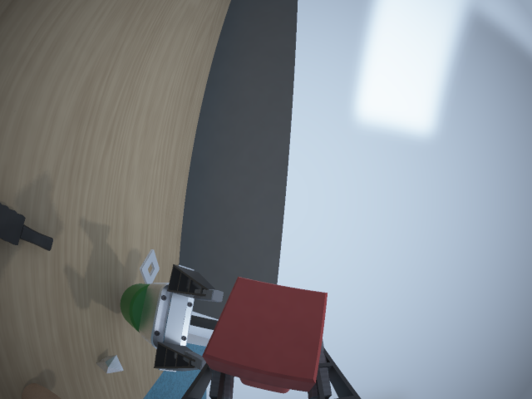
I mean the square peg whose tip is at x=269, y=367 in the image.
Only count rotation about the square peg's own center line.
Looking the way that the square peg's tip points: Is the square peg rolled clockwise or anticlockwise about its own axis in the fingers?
Clockwise
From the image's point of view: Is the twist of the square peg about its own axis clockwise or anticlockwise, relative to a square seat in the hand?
Clockwise
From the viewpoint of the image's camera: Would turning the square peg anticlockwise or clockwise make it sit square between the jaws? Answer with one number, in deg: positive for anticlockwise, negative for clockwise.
14
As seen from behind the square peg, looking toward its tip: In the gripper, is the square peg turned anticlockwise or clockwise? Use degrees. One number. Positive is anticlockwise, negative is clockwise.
-14
